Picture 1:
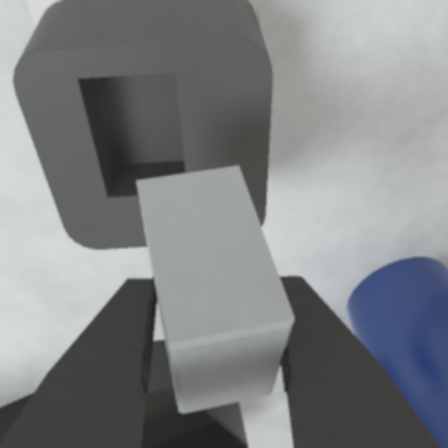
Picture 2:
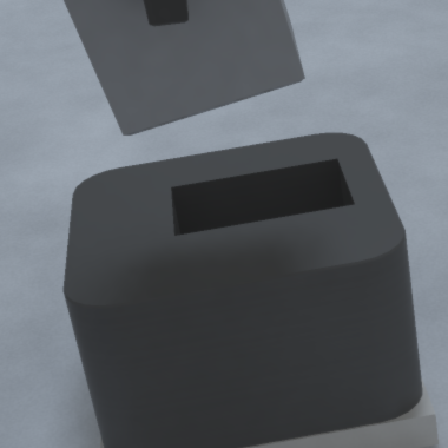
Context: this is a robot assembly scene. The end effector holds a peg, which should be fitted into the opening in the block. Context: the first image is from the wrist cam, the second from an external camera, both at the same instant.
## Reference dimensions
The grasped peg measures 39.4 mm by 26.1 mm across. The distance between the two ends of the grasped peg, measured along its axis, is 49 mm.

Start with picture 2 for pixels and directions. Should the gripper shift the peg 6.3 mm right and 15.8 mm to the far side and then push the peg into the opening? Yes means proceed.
No. Swing the peg's back end 9° right and 10° to the far side, pivoting on its leading end. Then make that move, and guide it straight in.
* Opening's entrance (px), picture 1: (138, 141)
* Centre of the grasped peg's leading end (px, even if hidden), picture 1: (189, 222)
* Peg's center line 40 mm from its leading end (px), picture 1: (221, 344)
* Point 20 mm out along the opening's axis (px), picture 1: (134, 177)
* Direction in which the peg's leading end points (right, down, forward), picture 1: [-0.23, -0.83, 0.51]
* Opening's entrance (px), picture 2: (259, 195)
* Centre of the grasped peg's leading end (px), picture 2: (211, 81)
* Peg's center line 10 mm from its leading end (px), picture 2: (196, 41)
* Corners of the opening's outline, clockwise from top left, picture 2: (170, 187), (337, 158), (355, 204), (174, 235)
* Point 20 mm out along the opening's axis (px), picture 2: (246, 116)
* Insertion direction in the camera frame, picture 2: [0.13, 0.86, 0.49]
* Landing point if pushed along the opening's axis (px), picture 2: (237, 227)
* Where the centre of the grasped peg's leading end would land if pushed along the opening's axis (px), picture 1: (188, 156)

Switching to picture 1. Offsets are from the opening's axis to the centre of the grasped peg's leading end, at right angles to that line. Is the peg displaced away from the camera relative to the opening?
Yes

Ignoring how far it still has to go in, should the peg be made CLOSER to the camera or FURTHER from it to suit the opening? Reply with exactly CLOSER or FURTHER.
CLOSER

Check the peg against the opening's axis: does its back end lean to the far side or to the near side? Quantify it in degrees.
Far side, 8°

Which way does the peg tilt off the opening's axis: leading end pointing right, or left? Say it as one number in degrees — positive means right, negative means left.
-11

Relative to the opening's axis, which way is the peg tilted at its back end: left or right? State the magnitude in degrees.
Right, 11°
